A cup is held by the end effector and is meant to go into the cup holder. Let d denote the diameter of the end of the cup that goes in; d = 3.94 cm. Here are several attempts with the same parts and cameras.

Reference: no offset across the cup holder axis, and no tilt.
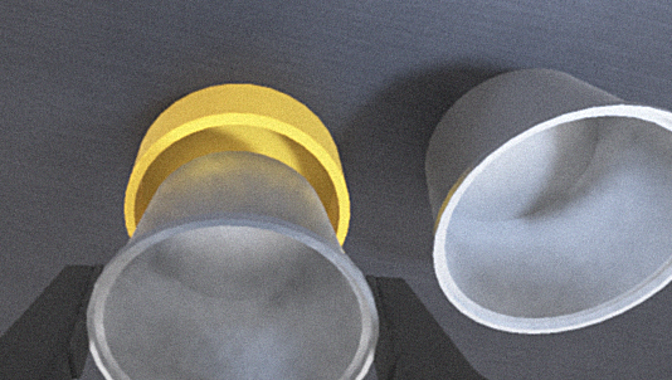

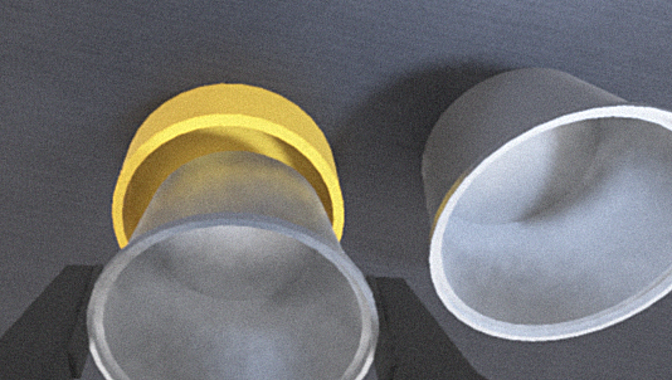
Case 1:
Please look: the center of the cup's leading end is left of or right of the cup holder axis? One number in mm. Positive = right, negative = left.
+2

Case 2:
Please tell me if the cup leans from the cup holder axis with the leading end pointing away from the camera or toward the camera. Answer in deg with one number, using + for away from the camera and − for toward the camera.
+0.1

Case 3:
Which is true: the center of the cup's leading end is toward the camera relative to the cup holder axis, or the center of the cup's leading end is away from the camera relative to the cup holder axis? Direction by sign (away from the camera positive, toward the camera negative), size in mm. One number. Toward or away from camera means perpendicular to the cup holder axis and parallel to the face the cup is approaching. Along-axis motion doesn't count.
+1

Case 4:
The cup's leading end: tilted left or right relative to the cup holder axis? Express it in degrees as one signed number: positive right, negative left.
0.0

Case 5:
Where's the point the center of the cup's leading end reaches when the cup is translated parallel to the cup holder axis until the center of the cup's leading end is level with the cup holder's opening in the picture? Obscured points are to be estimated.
[236, 230]

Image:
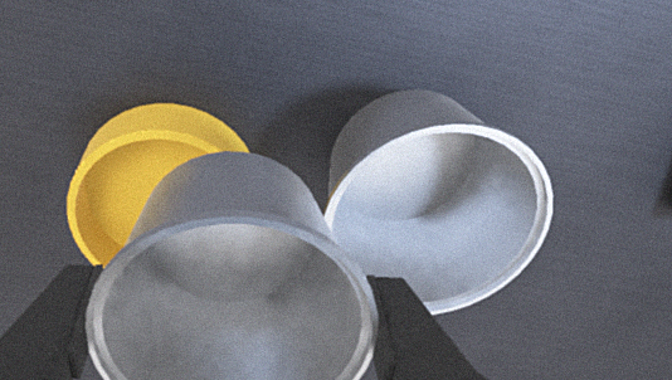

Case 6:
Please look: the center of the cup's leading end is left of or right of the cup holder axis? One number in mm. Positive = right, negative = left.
+16

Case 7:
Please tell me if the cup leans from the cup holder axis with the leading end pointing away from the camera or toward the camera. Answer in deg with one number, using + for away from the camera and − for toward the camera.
+0.6

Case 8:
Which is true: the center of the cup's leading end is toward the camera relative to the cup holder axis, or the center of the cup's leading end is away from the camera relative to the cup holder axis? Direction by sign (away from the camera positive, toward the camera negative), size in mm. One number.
-14

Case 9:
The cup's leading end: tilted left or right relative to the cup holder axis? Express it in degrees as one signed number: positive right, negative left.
-1.1

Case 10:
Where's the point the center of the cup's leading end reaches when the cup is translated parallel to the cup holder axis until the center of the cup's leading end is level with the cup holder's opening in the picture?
[232, 182]

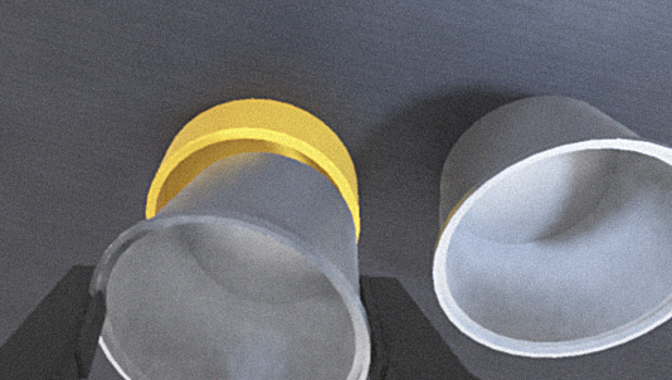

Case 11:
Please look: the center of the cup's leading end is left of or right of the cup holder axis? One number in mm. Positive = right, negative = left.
+4

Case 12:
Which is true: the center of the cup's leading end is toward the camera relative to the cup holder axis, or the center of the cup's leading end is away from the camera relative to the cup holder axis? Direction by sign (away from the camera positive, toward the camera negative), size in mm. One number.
-6

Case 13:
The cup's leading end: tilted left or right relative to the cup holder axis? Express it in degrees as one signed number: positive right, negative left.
+7.5

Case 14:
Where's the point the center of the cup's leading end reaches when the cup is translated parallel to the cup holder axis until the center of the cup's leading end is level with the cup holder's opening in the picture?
[269, 212]

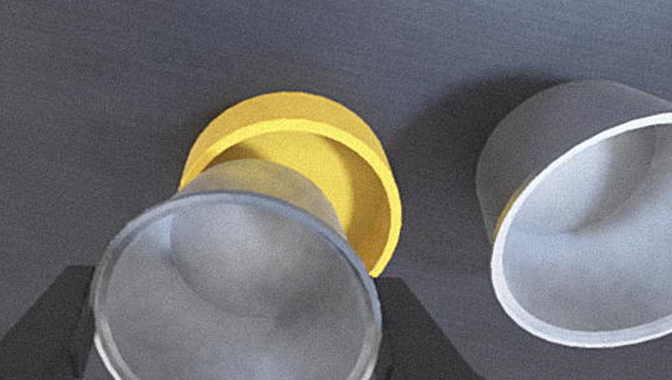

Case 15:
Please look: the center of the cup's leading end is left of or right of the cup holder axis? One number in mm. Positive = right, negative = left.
-7

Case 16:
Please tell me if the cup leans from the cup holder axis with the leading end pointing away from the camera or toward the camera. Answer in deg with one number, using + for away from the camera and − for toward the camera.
+6.4

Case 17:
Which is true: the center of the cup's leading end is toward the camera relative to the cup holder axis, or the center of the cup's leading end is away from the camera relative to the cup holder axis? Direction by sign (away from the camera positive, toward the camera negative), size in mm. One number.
+2

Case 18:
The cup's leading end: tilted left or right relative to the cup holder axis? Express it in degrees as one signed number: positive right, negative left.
+4.5

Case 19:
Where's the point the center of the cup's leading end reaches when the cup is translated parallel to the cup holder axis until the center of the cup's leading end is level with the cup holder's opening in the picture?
[253, 235]

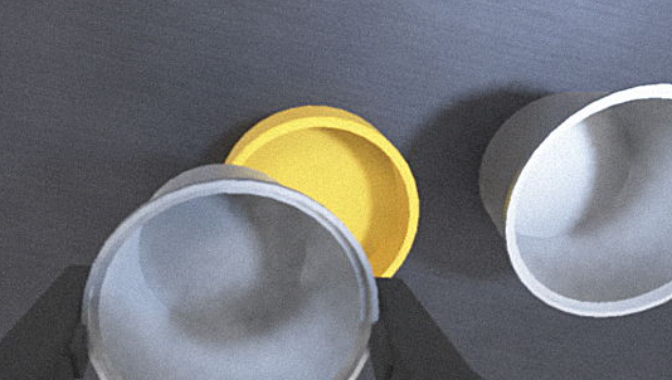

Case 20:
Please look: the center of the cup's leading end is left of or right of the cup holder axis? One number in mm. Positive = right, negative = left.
-22

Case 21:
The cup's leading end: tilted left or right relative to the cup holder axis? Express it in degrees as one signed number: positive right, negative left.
-4.8

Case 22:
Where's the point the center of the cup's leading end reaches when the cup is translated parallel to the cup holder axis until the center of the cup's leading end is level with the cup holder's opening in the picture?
[225, 224]

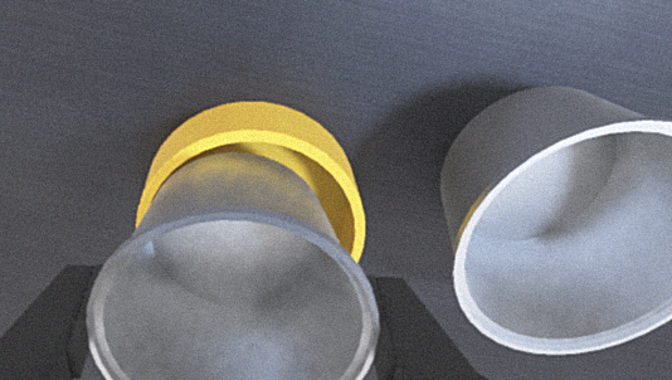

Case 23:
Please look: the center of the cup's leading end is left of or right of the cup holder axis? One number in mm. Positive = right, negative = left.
-3

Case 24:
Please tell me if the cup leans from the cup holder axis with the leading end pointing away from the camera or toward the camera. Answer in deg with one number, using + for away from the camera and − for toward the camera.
0.0

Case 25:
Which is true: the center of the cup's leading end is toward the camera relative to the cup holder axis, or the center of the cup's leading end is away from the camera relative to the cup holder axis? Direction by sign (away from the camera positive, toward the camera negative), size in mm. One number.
-1

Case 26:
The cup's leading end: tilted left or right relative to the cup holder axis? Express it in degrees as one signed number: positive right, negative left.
0.0

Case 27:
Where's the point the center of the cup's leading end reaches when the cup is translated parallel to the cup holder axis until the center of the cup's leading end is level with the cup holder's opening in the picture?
[235, 235]

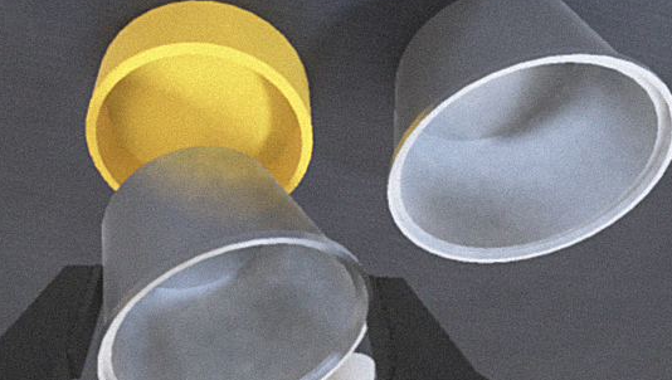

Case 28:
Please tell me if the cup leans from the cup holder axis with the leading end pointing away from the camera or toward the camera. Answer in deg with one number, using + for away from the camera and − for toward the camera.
+7.4

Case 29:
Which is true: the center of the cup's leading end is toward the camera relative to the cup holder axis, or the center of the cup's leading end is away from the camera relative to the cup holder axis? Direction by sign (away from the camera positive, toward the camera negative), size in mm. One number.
+7

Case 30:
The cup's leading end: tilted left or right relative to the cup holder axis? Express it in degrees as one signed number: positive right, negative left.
-17.9

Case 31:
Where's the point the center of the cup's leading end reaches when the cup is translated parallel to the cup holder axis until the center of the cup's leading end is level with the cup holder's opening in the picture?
[198, 170]
